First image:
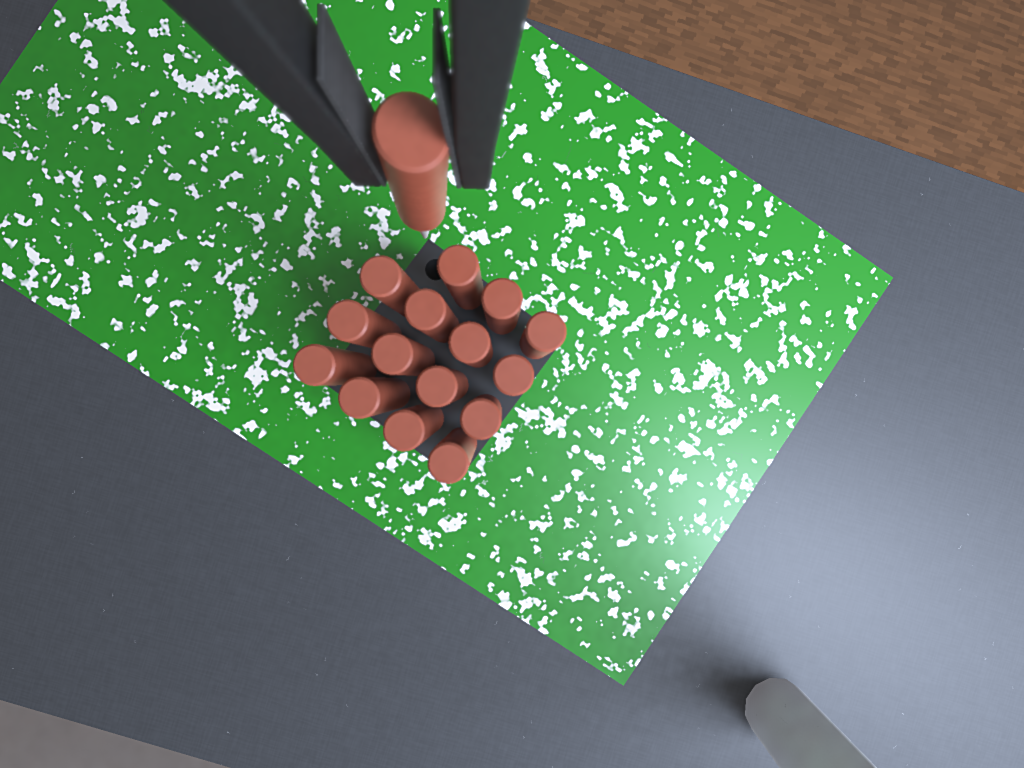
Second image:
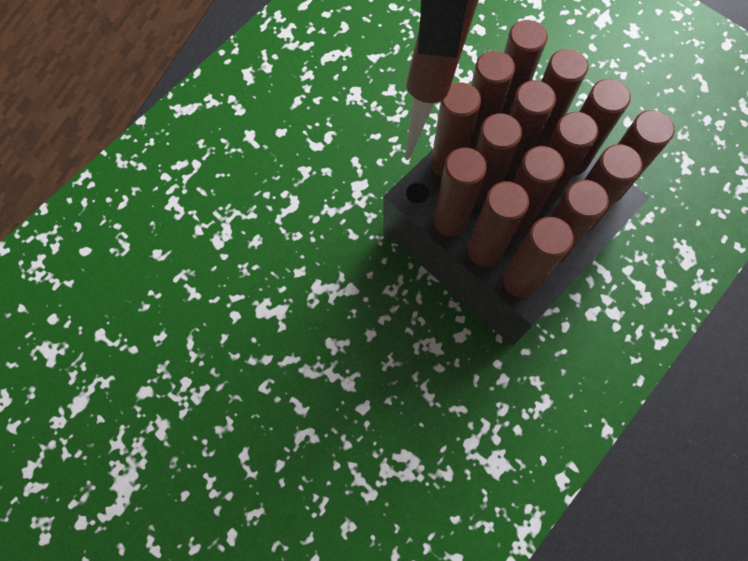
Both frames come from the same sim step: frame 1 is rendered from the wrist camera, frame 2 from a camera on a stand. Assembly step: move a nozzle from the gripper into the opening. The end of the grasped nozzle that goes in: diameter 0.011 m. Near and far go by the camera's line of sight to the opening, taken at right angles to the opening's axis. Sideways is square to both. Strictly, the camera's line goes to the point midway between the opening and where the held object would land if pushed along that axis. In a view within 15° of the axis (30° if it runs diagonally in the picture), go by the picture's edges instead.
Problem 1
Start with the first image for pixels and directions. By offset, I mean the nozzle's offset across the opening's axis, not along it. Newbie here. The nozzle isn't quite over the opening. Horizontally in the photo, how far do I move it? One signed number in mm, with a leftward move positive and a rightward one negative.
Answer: +3.8 mm
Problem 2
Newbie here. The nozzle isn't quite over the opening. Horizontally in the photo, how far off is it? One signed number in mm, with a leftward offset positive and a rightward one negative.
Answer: -3.8 mm
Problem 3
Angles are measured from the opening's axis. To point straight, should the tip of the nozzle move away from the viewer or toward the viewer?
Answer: toward
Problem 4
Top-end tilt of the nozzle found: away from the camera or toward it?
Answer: The top end is tilted 10° toward the camera.
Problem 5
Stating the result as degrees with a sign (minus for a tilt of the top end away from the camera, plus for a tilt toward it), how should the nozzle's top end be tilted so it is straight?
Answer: -10°
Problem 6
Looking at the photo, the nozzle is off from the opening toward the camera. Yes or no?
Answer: No
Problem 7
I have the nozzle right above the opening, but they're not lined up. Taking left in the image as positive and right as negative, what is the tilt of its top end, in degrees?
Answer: -4°
